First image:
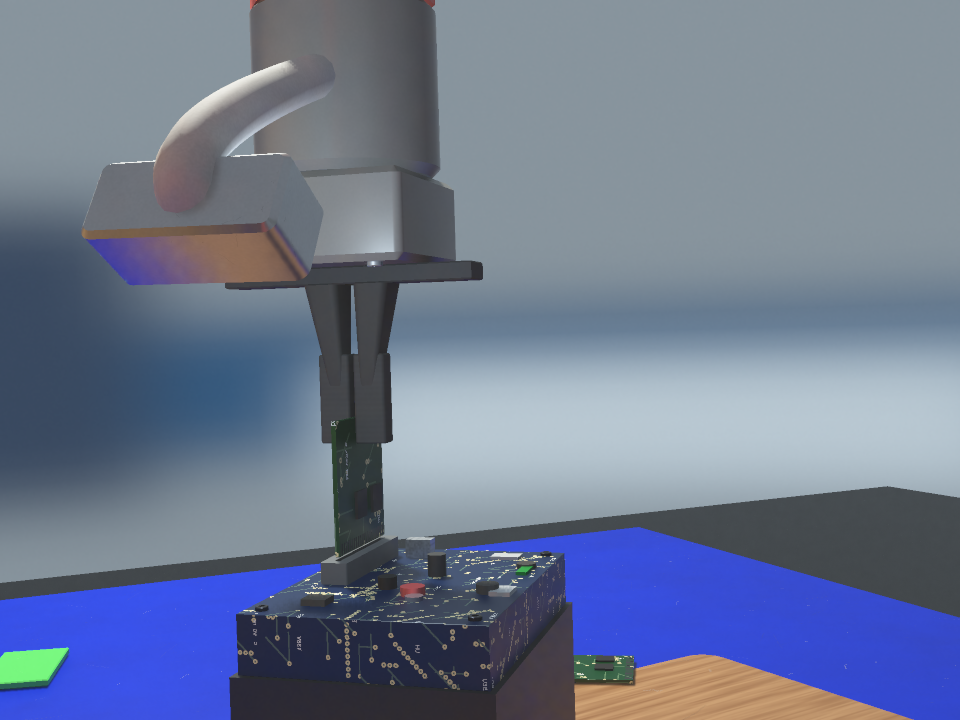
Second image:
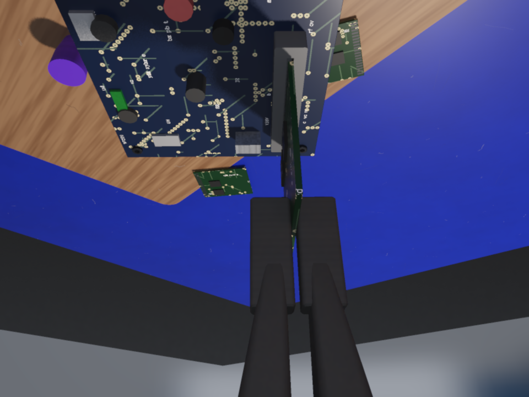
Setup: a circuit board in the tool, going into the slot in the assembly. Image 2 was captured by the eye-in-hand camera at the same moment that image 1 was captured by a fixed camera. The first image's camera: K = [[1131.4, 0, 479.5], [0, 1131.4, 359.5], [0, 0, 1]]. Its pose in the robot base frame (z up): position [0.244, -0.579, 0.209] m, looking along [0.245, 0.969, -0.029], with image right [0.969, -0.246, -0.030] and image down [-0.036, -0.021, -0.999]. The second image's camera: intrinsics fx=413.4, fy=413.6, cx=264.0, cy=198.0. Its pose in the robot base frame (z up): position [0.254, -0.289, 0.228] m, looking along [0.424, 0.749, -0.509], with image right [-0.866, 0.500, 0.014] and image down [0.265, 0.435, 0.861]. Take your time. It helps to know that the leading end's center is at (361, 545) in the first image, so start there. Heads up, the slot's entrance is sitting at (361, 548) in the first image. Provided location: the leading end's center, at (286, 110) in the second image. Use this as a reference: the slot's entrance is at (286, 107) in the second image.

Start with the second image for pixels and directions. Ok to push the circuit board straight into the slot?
Yes. It's lined up and straight, so guide it straight in.
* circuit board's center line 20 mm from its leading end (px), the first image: (359, 487)
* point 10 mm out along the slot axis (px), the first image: (360, 519)
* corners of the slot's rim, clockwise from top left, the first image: (334, 560), (380, 537), (385, 537), (340, 560)
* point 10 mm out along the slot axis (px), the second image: (287, 131)
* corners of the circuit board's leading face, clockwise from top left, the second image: (287, 61), (293, 61), (286, 147), (281, 147)
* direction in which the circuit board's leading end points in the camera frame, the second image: [-0.01, -0.86, 0.51]
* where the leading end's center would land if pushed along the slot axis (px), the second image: (286, 107)
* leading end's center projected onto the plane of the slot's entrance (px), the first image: (361, 548)
